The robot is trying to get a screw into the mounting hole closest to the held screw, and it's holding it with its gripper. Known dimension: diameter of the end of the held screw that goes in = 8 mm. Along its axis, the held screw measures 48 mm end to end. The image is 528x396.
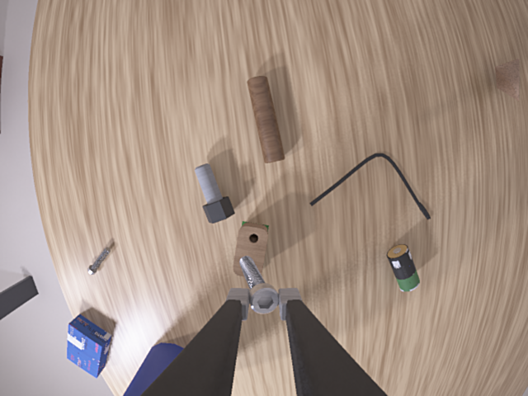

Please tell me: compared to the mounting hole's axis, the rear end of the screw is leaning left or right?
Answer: Right
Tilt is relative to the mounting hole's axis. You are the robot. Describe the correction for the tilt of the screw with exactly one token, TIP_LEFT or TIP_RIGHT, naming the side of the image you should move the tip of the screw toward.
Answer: TIP_RIGHT
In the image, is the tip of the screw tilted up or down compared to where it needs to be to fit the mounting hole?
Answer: up
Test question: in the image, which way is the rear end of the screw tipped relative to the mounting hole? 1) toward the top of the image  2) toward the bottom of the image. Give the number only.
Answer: 2
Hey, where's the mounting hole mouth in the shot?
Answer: (253, 238)
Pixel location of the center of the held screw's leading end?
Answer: (246, 261)
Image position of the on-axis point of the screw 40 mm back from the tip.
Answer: (261, 293)
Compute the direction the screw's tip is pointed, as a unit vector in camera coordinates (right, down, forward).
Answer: [-0.22, -0.12, 0.97]
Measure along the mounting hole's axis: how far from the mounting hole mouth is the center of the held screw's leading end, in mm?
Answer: Unclear from nearly end-on: roughly 86 to 111 mm. A side view would settle it.
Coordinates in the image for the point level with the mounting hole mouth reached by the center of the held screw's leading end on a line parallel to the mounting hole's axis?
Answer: (252, 238)
